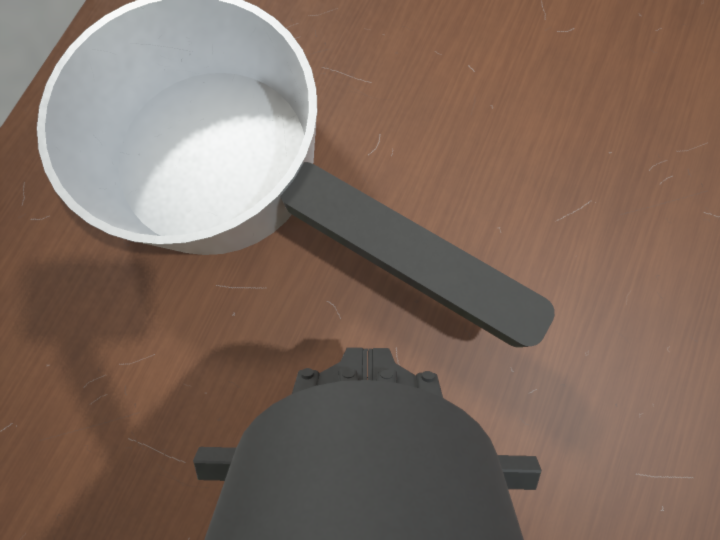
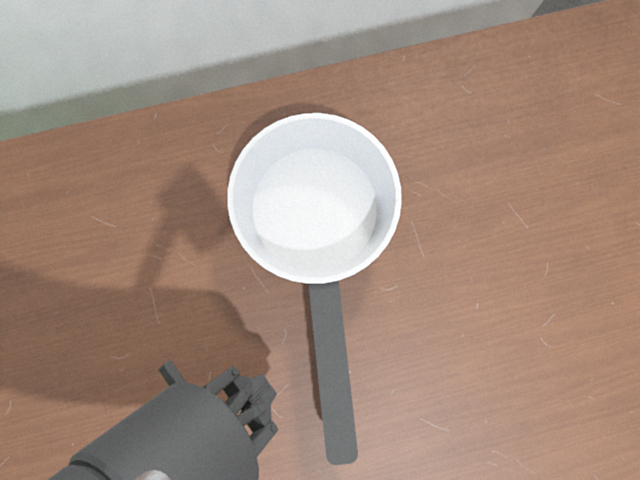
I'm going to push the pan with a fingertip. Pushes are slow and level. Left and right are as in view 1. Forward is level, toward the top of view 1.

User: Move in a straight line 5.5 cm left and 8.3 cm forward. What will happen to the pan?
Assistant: It slides along with almost no turn.
